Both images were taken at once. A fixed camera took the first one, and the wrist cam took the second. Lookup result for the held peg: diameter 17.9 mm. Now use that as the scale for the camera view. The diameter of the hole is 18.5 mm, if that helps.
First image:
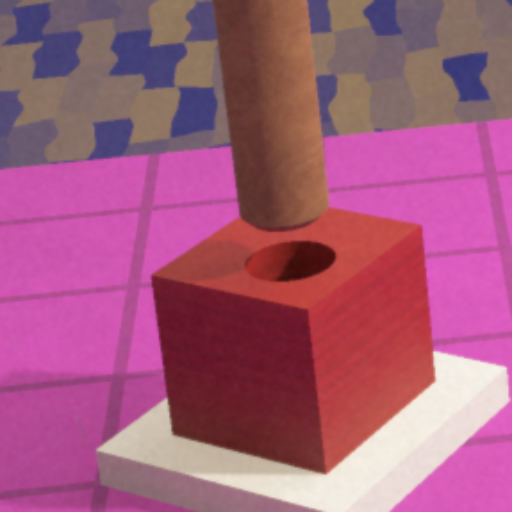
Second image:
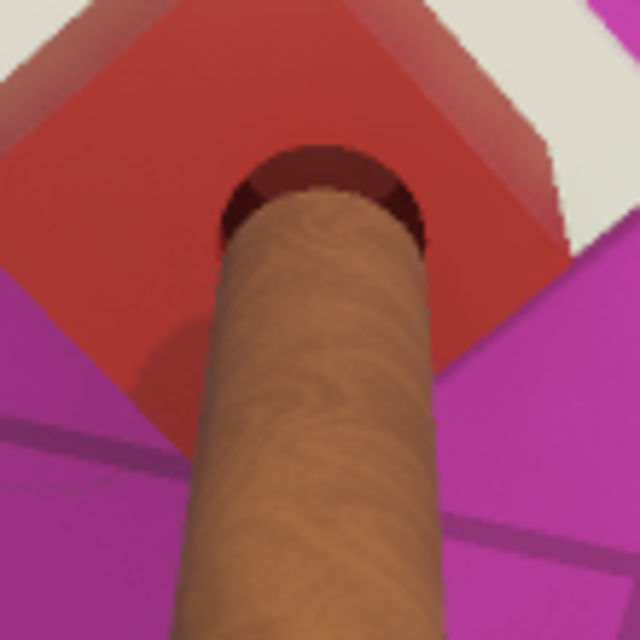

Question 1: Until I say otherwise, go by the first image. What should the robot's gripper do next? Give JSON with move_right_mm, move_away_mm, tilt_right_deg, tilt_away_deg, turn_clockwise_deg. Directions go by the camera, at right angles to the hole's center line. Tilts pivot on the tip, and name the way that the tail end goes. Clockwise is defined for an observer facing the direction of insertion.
{"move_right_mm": 0.0, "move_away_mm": 0.1, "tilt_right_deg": 0, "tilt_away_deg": -1, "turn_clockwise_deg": 0}

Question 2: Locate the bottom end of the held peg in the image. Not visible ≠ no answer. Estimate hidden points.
[285, 217]

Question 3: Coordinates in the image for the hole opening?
[290, 260]

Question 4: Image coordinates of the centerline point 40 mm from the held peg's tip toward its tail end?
[263, 29]

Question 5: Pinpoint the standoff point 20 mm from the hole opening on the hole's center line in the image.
[280, 170]

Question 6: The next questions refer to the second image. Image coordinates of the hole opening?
[322, 245]

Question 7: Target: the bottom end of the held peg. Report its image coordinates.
[322, 282]

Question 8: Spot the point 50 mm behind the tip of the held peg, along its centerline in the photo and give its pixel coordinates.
[313, 523]

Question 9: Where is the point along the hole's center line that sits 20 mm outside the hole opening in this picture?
[321, 324]

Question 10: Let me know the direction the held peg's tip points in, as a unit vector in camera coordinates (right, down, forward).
[0.00, -0.43, 0.90]

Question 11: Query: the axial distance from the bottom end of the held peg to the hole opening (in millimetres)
9.8 mm

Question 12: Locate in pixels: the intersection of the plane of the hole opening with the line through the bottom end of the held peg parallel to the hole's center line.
[323, 245]

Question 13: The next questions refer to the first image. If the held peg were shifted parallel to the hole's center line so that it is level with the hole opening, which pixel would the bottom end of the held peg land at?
[290, 261]
